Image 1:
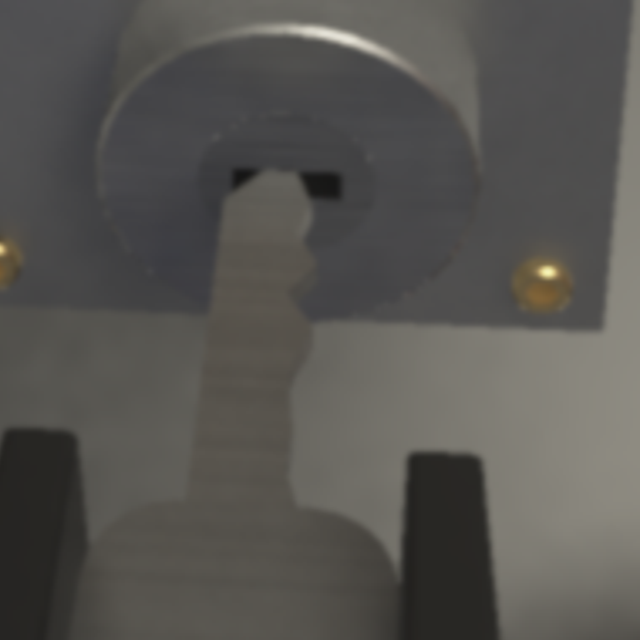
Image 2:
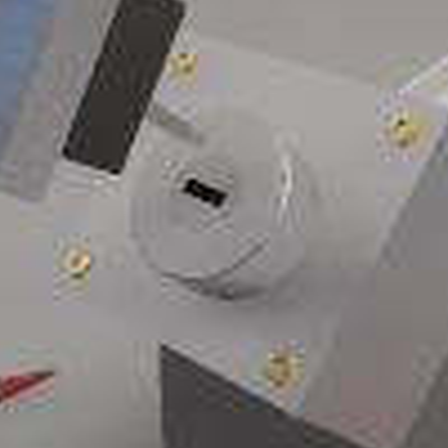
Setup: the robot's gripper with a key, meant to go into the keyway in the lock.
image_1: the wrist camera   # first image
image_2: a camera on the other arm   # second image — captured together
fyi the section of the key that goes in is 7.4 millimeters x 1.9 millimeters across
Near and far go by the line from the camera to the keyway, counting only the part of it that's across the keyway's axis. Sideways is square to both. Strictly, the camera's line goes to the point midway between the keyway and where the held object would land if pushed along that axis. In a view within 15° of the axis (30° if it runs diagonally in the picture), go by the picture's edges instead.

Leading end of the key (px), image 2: (201, 143)
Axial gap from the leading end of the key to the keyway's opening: 6.5 mm
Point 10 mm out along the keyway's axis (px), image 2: (172, 170)
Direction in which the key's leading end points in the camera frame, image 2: [0.60, 0.25, 0.76]
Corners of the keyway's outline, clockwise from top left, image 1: (231, 167), (341, 172), (341, 199), (232, 195)
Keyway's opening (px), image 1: (286, 183)
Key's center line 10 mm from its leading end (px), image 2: (166, 120)
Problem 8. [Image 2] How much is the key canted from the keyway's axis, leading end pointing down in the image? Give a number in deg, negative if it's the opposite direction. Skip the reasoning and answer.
-2
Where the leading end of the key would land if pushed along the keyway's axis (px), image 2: (222, 159)
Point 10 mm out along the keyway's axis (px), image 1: (277, 279)
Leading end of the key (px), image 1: (280, 180)
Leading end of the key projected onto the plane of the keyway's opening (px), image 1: (286, 120)
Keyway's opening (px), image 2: (204, 192)
